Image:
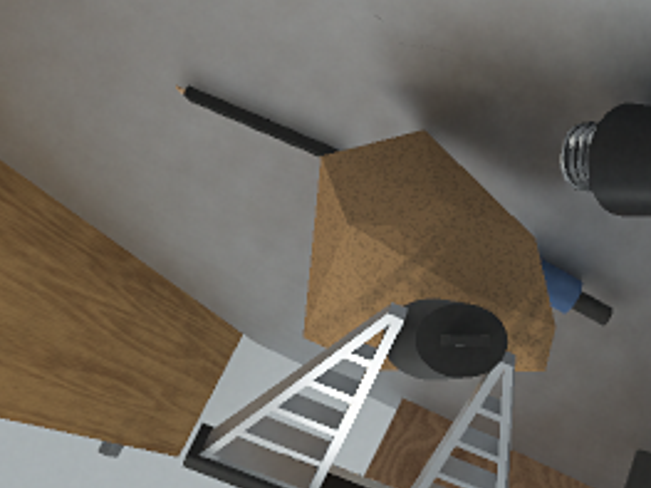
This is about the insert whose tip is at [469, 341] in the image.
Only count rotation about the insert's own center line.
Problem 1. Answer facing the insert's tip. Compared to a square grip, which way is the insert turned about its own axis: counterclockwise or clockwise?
Counterclockwise
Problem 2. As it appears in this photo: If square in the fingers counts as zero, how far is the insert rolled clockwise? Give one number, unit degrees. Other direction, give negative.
-21.5
